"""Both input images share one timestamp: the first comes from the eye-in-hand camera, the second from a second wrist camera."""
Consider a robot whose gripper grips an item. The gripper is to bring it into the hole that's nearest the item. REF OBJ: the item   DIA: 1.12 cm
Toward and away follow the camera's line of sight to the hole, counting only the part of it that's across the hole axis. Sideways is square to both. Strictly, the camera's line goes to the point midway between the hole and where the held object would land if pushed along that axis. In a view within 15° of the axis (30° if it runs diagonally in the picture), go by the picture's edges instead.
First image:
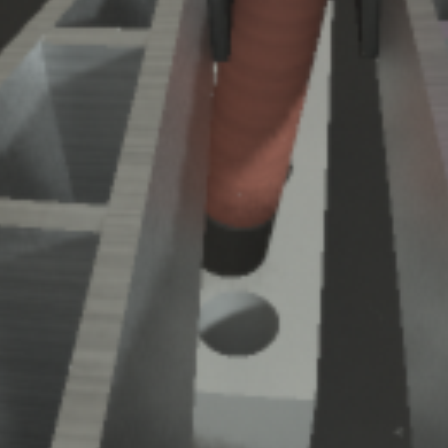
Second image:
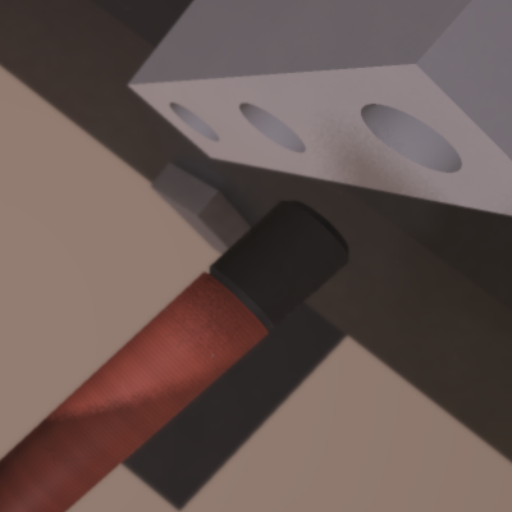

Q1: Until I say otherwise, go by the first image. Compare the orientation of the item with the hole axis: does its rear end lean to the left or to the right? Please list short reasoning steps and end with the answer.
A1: Leading end at (227, 250)
30 mm back along its center line: (254, 116)
If it were straight, that would be at (226, 113)
The difference has a component of 28.8 px to the right
At about 8.05 px/mm, that's 28.8 / 8.05 = 3.6 mm
Its rear end leans asin(3.6 / 30) = 7° that way, so its leading end points to the left
Answer: Right

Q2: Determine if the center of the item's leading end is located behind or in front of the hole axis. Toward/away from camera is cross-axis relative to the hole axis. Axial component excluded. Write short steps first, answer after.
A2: The first image: leading end at (227, 250), hole at (237, 323)
The second image: leading end at (319, 226), hole at (409, 138)
Let g be the gap along the axis, d the offset away from the first image's camera, and s the offset to the right in the first image
s ≈ -1.4 mm
In the first image it looks 11.0 mm out along the axis: 0.52 g + 0.85 d + 0.01 s = 11.0
In the second image it looks 13.2 mm out along the axis: 0.95 g + 0.28 d - 0.13 s = 13.2
Solving: g = 12.1 mm, d = 5.6 mm
Answer: Behind

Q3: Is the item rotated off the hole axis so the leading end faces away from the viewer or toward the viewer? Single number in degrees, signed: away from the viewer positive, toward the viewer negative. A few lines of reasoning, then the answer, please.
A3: If it were straight, the item would be seen about 36° from end-on
It's seen about 36° from end-on
Its rear end leans 36 - 36 = 0°
Answer: 0
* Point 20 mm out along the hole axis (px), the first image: (237, 249)
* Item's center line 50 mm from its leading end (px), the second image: (31, 486)
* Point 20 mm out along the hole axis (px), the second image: (284, 276)
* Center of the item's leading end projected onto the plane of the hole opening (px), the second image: (391, 146)
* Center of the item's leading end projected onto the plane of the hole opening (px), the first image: (228, 294)

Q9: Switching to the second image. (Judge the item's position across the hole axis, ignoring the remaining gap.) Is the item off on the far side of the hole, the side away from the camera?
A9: Yes

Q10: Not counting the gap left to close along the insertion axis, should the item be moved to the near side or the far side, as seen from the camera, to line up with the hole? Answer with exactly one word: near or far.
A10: near

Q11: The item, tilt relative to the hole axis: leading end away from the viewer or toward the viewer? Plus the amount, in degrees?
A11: Away, 3 degrees
